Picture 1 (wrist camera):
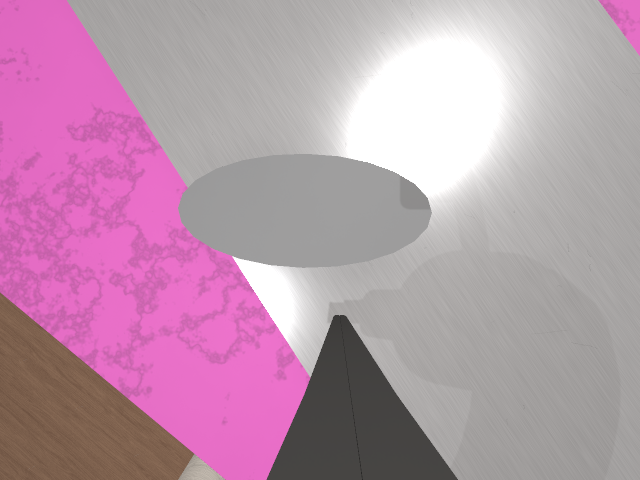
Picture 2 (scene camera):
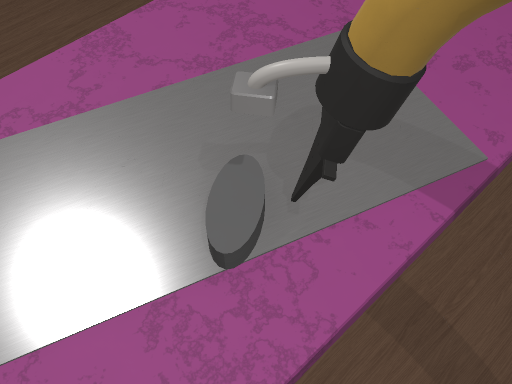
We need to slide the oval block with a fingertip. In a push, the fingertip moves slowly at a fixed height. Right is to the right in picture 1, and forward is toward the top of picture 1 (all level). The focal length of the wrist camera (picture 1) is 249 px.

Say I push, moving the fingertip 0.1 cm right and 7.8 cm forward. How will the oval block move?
It slides, and turns counterclockwise by about 35° (seen from above).

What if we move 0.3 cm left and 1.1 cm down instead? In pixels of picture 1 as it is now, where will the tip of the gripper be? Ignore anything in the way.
(334, 313)
